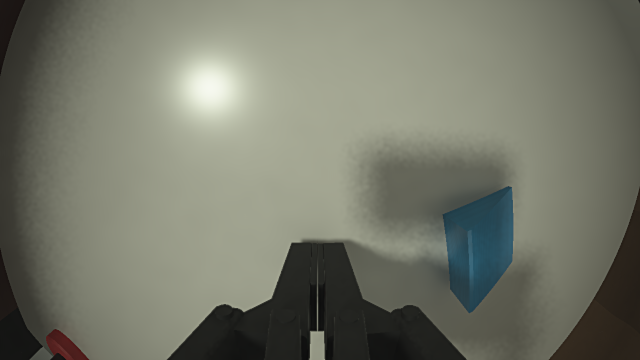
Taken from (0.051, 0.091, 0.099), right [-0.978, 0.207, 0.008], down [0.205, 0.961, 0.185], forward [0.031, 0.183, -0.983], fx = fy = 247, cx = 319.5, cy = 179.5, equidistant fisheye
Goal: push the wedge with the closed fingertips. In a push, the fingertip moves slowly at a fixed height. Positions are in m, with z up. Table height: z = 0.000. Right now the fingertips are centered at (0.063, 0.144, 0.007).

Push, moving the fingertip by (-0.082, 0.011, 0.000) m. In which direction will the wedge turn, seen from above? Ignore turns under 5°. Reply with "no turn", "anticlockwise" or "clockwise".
clockwise

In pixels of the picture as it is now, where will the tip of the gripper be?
(486, 241)
